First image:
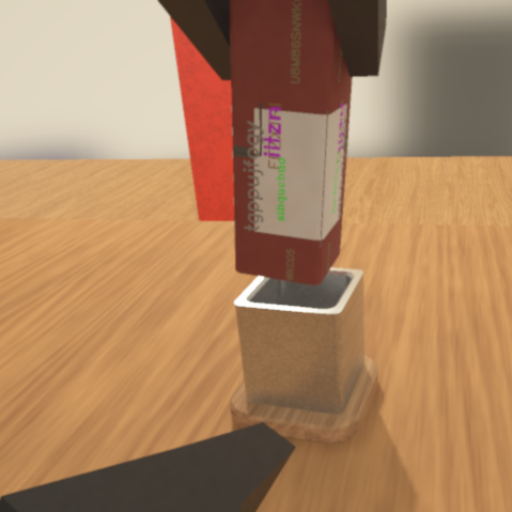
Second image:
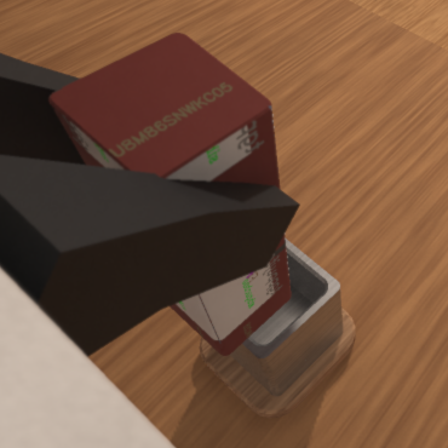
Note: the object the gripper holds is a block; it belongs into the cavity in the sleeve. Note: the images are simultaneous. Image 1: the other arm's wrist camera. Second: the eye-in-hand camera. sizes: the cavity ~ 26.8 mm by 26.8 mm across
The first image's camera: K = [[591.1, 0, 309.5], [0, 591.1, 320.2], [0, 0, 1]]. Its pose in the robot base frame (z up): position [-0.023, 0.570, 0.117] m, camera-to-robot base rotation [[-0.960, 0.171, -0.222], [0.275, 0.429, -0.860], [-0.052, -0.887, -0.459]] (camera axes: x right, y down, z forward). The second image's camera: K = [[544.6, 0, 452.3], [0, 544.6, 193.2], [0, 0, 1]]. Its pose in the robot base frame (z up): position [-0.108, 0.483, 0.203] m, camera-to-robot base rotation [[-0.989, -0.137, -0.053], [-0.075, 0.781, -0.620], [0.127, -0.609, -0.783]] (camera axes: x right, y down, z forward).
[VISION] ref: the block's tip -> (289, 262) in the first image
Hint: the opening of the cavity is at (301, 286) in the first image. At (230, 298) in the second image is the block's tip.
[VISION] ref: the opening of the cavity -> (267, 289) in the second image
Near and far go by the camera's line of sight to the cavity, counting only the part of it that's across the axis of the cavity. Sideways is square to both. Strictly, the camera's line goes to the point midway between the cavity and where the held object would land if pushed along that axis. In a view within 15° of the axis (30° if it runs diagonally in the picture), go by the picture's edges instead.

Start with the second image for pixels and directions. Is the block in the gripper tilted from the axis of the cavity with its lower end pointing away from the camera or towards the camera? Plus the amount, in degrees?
away, 5.3 degrees
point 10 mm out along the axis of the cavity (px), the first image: (299, 256)
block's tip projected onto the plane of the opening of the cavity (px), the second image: (239, 318)
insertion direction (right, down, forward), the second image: [-0.13, 0.61, 0.78]
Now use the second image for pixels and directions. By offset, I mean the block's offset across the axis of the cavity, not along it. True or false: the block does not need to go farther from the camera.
False
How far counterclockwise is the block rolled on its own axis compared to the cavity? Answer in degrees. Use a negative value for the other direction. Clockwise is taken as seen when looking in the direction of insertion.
1.0
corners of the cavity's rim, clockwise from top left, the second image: (204, 293), (272, 239), (329, 286), (263, 347)
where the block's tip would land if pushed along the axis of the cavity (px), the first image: (292, 303)
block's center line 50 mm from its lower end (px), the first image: (294, 75)
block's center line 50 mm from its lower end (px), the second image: (199, 205)
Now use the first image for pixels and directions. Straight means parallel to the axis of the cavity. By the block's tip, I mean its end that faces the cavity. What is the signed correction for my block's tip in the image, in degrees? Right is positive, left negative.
5.2°
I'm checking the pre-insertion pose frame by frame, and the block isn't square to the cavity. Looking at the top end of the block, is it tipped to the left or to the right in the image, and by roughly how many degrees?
To the right, about 5.2°
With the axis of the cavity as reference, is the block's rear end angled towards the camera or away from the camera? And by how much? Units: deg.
towards, 2.2 degrees
